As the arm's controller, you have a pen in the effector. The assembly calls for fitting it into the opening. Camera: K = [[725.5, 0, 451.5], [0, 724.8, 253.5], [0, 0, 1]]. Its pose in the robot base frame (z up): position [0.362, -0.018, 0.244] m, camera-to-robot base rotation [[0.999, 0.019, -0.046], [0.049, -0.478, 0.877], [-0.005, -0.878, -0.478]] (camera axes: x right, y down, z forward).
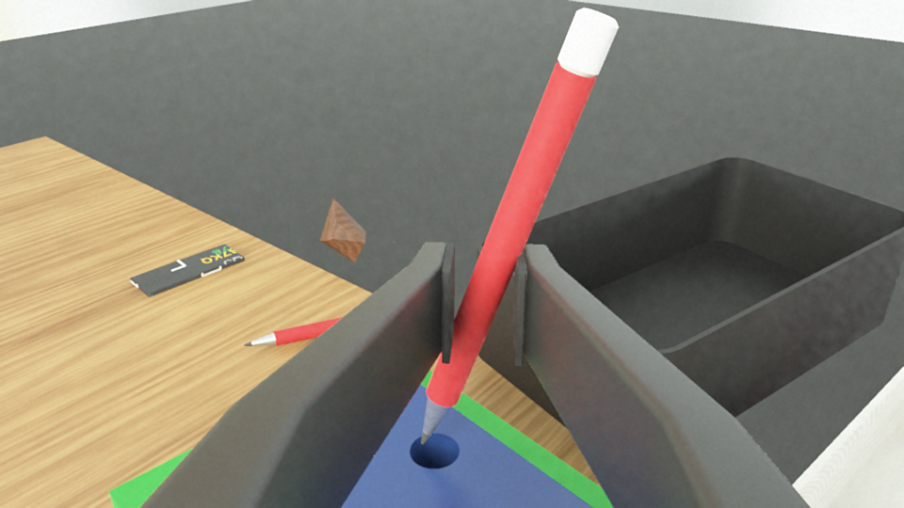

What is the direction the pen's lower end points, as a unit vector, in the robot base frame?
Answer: [-0.32, -0.03, -0.95]

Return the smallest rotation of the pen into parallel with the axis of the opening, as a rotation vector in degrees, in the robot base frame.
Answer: [2, -19, 0]

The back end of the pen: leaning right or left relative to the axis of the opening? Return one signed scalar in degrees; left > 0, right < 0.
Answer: -18.7

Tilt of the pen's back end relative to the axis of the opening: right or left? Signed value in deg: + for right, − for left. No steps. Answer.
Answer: +18.7

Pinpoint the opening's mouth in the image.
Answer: (434, 450)

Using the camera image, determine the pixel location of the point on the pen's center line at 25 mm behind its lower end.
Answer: (452, 371)

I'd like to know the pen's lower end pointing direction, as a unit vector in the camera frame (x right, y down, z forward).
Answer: [-0.32, 0.84, 0.44]

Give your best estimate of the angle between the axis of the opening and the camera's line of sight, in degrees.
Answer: 46.3 degrees

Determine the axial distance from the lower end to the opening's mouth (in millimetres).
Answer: 2.6 mm

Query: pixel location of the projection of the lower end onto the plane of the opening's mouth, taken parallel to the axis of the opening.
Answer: (422, 450)
